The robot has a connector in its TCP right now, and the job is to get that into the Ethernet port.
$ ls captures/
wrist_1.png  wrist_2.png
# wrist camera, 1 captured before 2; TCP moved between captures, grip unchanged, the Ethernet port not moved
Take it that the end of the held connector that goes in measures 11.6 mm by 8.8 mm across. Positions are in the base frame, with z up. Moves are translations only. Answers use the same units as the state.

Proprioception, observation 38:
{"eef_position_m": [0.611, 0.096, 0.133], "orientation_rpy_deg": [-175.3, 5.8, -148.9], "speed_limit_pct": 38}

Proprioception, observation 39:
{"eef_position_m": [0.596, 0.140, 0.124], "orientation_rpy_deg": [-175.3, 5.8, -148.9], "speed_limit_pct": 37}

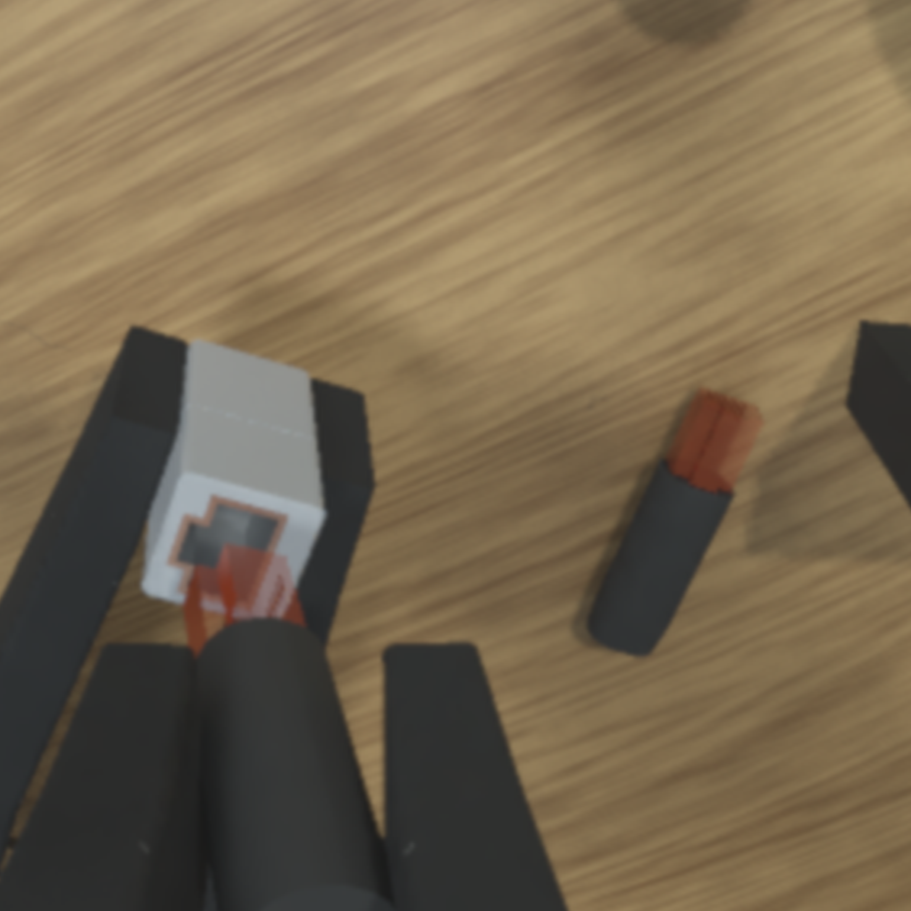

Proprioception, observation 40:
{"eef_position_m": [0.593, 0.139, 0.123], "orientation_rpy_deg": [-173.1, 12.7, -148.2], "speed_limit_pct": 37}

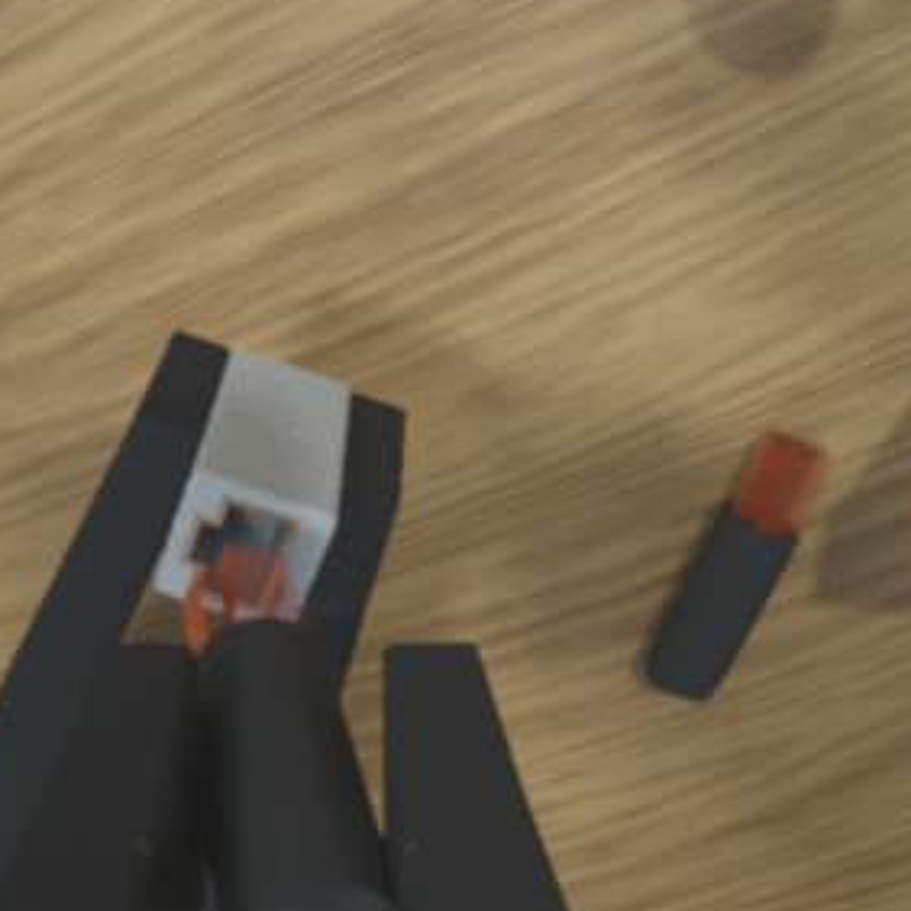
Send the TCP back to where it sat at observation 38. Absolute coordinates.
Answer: [0.611, 0.096, 0.133]
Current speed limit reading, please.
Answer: 37%
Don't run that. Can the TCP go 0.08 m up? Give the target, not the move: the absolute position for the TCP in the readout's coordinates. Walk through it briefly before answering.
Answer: Now at [0.593, 0.139, 0.123]
Move by [0.000, 0.000, 0.080]
x: 0.593 + 0.000 = 0.593
y: 0.139 + 0.000 = 0.139
z: 0.123 + 0.080 = 0.203
Answer: [0.593, 0.139, 0.203]
